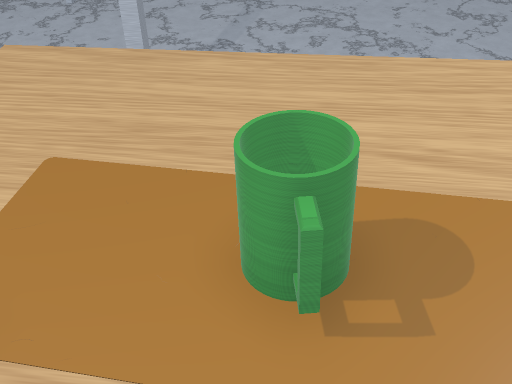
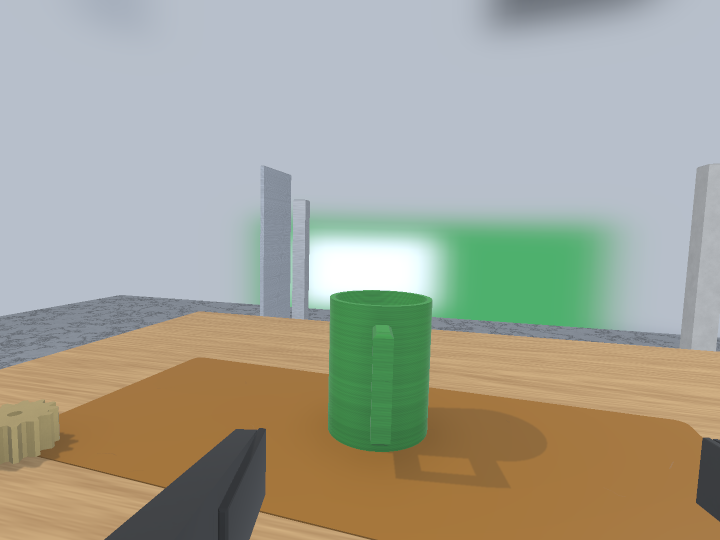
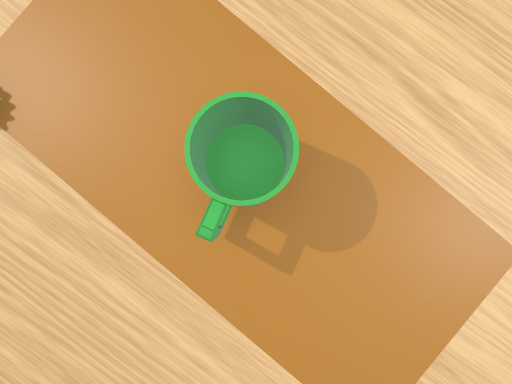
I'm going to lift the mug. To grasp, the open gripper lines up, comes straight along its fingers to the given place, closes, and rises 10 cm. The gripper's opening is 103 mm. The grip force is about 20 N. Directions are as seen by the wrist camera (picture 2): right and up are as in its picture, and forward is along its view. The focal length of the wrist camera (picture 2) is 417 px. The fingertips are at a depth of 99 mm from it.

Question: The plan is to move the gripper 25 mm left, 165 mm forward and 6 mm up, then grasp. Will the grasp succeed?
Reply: Yes.
